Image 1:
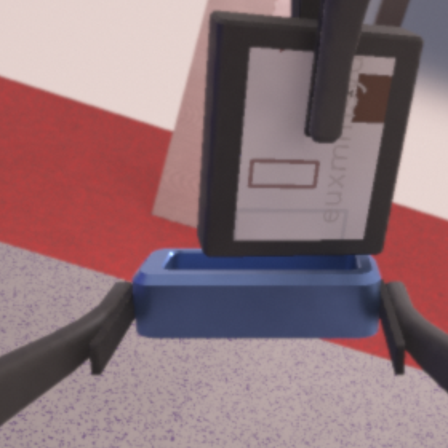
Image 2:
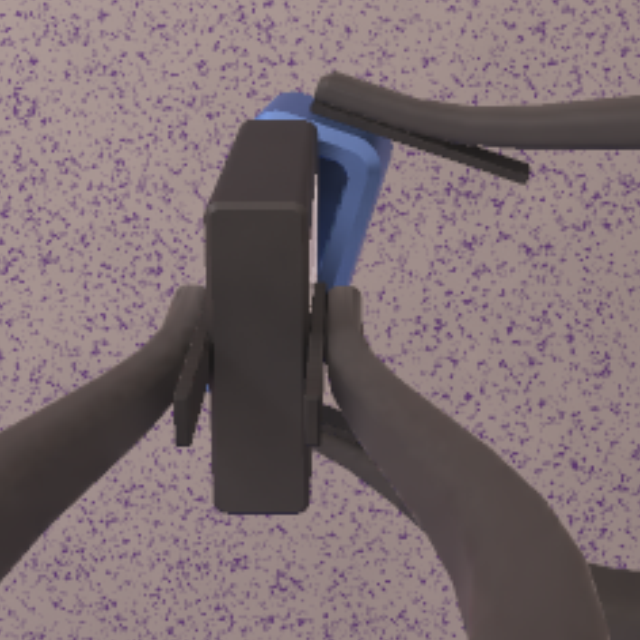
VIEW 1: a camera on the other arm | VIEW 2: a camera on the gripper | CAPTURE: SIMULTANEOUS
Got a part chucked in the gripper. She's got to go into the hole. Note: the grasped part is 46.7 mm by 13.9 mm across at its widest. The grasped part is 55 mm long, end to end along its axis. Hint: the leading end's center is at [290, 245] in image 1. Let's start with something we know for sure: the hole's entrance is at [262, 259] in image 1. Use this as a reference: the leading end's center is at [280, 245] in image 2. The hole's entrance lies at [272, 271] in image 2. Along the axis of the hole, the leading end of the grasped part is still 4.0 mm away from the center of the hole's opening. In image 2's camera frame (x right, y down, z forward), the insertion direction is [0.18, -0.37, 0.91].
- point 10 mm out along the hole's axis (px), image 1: [261, 222]
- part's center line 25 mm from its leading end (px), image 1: [302, 151]
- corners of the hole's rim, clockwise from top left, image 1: [173, 250], [354, 250], [359, 269], [161, 269]
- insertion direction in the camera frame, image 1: [0.00, 0.95, 0.30]
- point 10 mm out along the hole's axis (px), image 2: [259, 292]
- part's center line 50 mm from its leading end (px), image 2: [260, 354]
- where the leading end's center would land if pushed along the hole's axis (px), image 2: [285, 237]
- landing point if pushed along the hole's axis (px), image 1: [290, 260]

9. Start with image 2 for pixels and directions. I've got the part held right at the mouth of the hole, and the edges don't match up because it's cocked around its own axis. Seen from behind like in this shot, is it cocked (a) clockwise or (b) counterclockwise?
b

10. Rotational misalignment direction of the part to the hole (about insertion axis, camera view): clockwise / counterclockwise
counterclockwise

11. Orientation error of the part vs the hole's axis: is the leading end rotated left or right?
left

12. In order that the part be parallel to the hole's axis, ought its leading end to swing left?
no

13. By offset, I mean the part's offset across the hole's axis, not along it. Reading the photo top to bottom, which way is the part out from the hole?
Toward the top

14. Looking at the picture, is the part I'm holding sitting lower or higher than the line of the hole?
higher

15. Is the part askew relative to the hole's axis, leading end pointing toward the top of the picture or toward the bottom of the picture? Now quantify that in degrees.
down, 4.3°

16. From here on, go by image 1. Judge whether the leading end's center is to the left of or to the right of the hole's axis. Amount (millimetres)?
right, 7 mm
